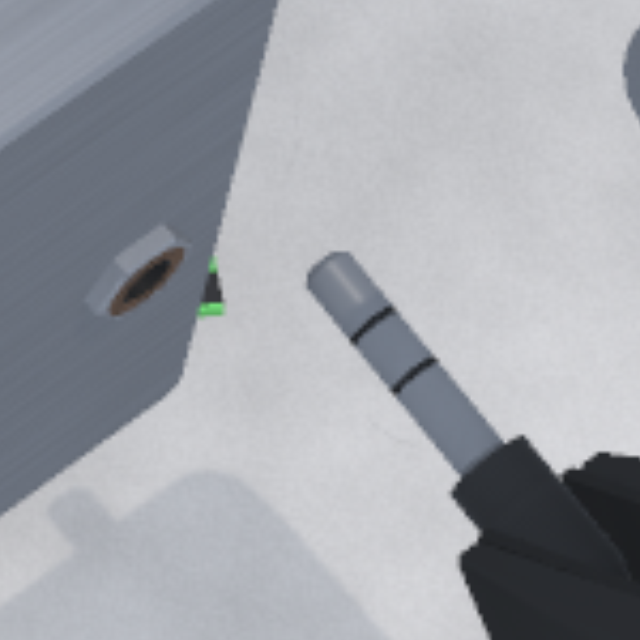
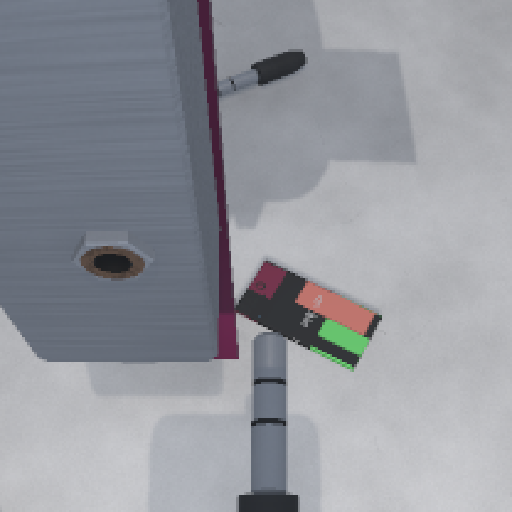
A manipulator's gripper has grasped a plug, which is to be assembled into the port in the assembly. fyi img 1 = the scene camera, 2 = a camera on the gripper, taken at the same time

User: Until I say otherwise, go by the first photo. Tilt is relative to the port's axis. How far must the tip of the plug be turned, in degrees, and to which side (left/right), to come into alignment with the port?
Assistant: 3 degrees, left
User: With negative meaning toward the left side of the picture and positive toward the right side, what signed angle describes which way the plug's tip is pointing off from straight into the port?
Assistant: +3°
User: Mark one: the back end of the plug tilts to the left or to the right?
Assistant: left
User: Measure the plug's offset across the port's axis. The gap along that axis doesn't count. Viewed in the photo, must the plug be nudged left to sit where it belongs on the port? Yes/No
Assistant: Yes
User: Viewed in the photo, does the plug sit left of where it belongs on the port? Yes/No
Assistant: No
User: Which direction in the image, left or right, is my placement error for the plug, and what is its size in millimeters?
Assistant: Right, 16 mm
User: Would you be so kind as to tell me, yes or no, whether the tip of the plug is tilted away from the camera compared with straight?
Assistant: No
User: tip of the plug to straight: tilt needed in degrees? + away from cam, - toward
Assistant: +4°
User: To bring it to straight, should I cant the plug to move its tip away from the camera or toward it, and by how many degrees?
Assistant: Tip away from the camera, 4°
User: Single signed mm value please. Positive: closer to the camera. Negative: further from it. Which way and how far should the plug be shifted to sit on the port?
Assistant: 30
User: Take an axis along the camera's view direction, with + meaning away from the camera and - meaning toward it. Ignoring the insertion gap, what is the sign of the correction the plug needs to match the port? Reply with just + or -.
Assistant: -
